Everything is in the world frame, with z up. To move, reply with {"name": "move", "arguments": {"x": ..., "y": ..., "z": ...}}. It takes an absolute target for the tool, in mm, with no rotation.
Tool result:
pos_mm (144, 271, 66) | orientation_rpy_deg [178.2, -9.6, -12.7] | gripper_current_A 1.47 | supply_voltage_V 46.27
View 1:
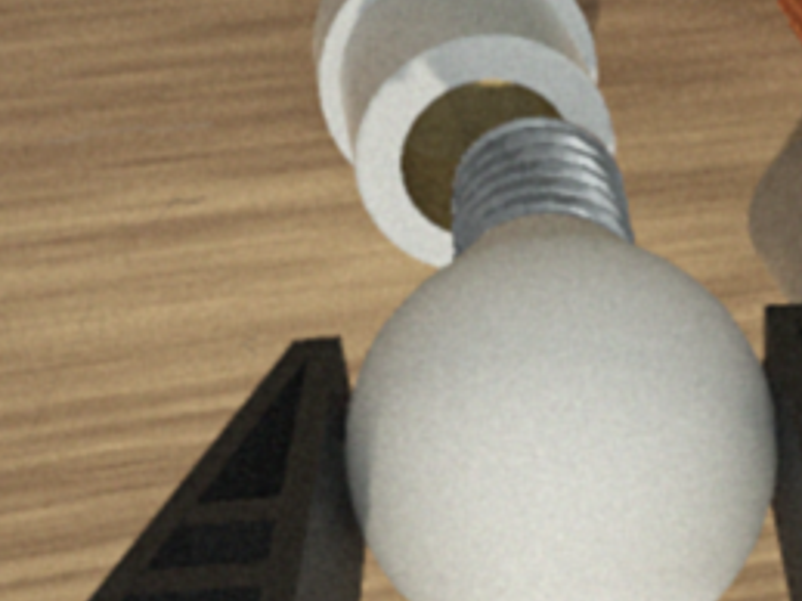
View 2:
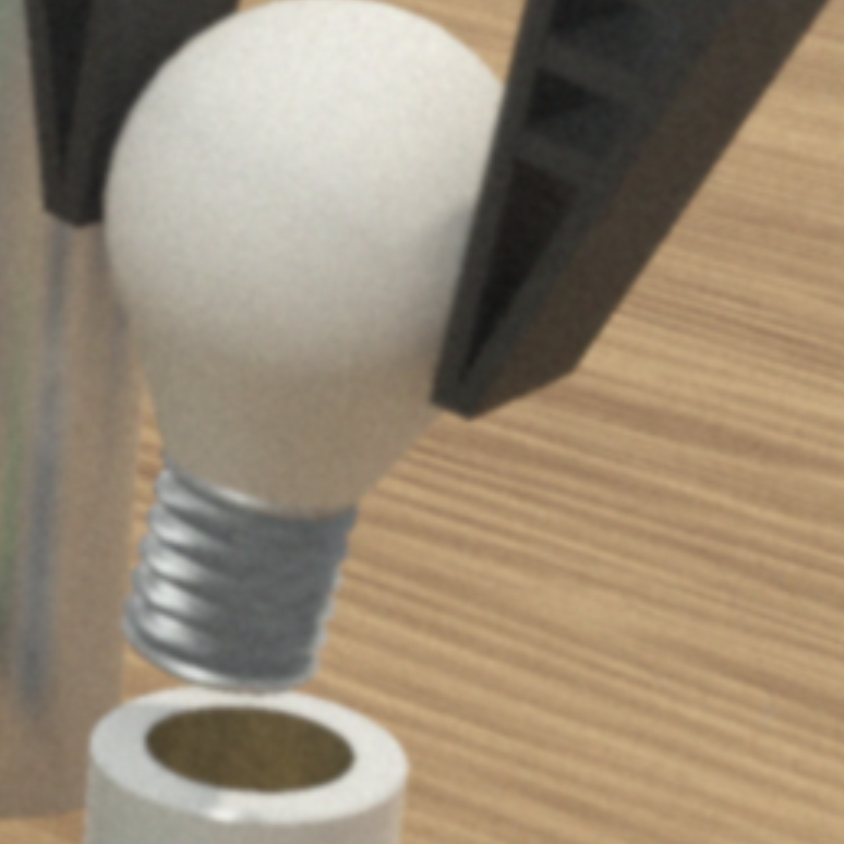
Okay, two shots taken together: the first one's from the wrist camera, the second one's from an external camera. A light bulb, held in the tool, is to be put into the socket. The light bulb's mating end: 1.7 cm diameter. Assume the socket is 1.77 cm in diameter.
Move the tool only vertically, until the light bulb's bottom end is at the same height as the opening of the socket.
{"name": "move", "arguments": {"x": 144, "y": 271, "z": 58}}
